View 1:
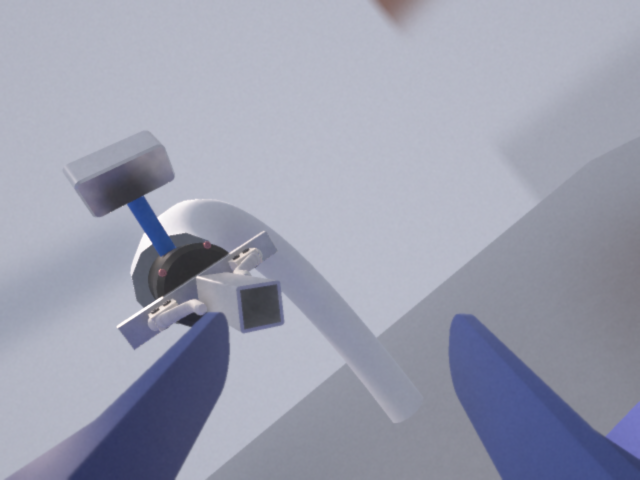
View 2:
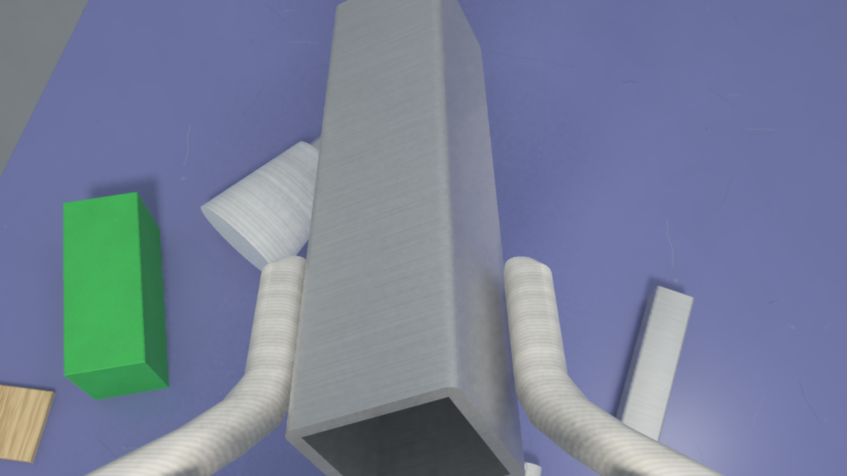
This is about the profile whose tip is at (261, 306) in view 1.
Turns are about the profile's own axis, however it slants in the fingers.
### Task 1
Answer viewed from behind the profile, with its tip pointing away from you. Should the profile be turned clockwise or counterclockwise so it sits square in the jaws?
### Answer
Clockwise
